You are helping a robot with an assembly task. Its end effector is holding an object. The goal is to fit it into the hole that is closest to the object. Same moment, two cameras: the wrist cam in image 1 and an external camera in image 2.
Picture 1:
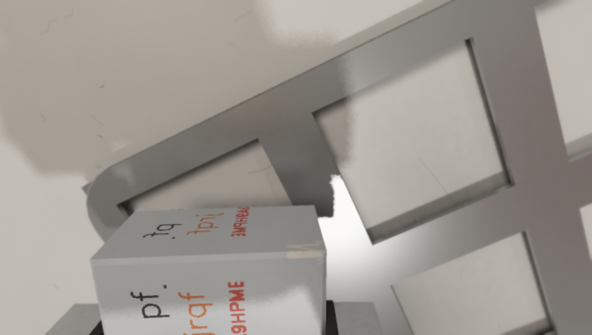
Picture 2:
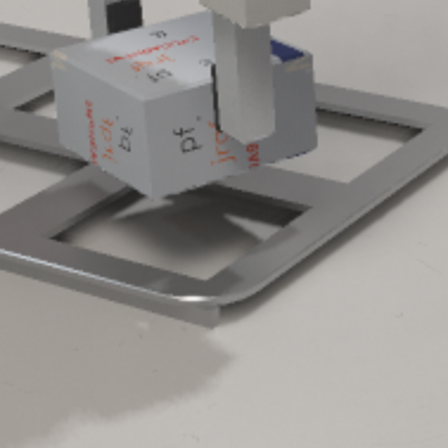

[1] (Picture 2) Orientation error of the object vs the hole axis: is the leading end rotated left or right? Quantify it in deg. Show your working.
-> Leading end at (186, 149)
20 mm back along its center line: (180, 72)
If it were straight, that would be at (184, 72)
The difference has a component of 3.9 px left
At about 4.12 px/mm, that's 3.9 / 4.12 = 0.9 mm
Its back end leans asin(0.9 / 20) = 3° that way, so its leading end points right
Final answer: Right, 3°

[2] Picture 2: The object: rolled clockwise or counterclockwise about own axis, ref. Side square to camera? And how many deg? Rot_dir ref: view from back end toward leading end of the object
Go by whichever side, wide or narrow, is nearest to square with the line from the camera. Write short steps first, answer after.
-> Across its leading end, its midline runs from (108, 172) to (262, 126)
Square to the camera, that would run from (96, 156) to (276, 141)
So it's rolled about 29° counterclockwise
Final answer: Counterclockwise, 29°

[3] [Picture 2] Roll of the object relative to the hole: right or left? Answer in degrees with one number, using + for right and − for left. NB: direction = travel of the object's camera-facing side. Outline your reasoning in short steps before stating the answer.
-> Across its leading end, its midline runs from (108, 172) to (262, 126)
Matched to the hole, that would run from (134, 181) to (235, 119)
So it's rolled about 25° left
Final answer: -25

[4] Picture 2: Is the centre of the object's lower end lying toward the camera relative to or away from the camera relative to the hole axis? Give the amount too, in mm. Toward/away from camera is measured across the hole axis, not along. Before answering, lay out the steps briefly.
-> Picture 2: leading end at (186, 149), hole at (178, 221)
Picture 1: leading end at (231, 283), hole at (224, 236)
Let g be the gap along the axis, d the offset away from picture 2's camera, and s the offset to the right in picture 2
s ≈ 2.8 mm
In picture 2 it looks 17.7 mm out along the axis: 0.91 g + 0.41 d = 17.7
In picture 1 it looks 5.7 mm across the axis (right is positive): 0.98 d - 0.19 s = 5.7
Solving: g = 16.6 mm, d = 6.4 mm
Final answer: Away, 6.4 mm

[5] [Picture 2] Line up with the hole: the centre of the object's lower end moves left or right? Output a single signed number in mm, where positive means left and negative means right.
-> 2.8

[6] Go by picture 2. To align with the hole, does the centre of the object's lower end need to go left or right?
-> Left
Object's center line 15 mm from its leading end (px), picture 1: (224, 319)
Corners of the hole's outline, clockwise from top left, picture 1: (116, 204), (257, 137), (324, 266), (196, 319)
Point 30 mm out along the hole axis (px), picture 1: (205, 298)
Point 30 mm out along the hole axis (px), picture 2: (174, 107)
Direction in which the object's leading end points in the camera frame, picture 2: [0.07, 0.92, 0.39]
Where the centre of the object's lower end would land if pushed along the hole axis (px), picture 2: (189, 210)
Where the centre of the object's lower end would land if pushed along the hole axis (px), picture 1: (238, 251)
